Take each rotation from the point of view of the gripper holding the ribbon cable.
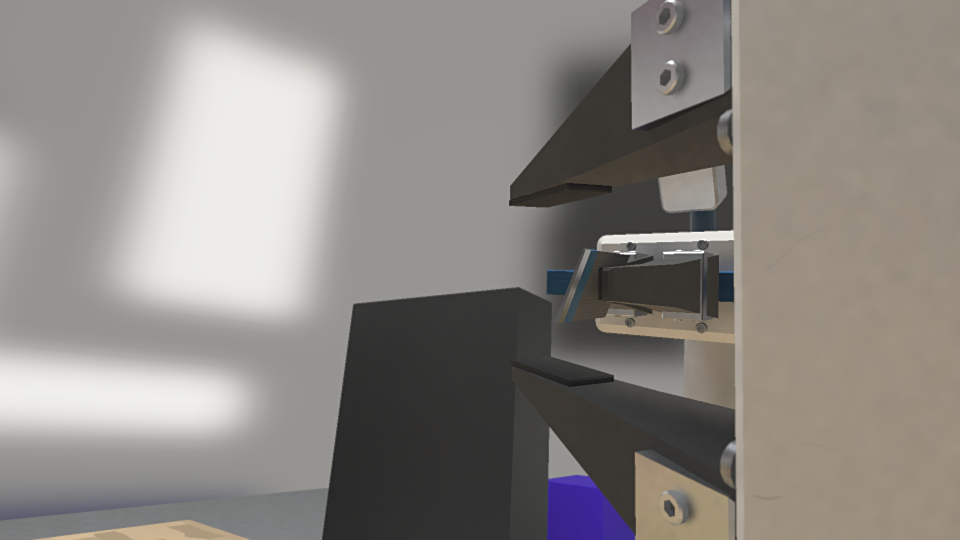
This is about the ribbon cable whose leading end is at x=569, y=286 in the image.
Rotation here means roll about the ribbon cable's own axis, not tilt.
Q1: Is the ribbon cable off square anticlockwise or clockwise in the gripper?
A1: anticlockwise

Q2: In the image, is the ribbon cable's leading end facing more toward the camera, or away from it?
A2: toward

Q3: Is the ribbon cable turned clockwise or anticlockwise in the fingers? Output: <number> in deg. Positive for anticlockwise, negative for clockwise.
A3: 22
